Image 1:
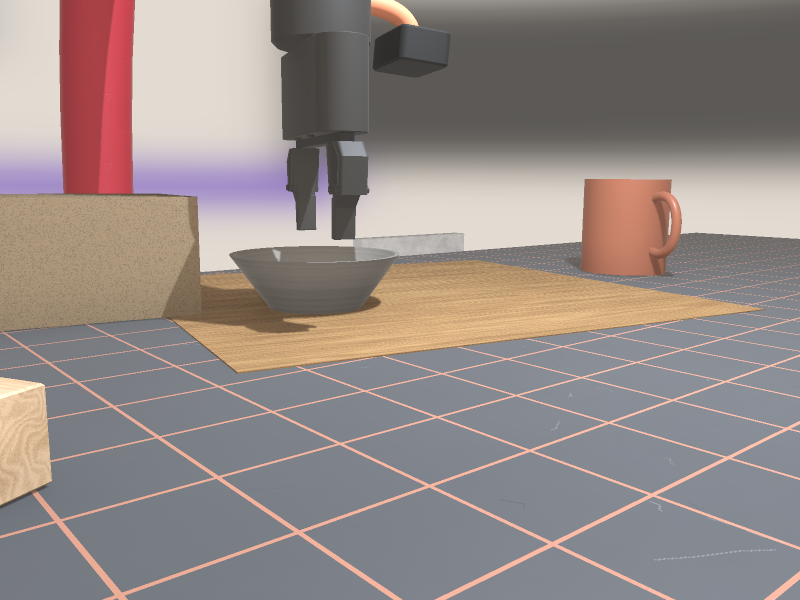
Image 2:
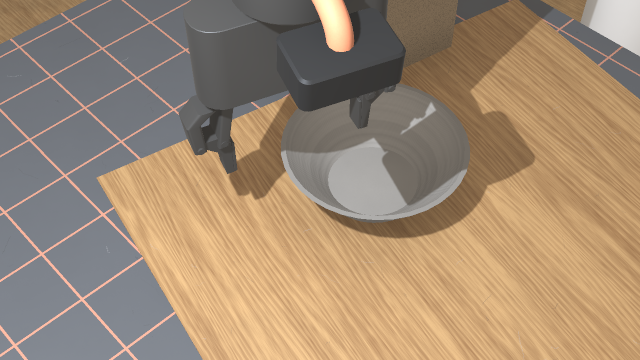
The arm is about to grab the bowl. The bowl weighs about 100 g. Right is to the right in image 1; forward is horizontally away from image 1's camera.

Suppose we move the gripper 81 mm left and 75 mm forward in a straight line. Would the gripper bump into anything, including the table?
No.
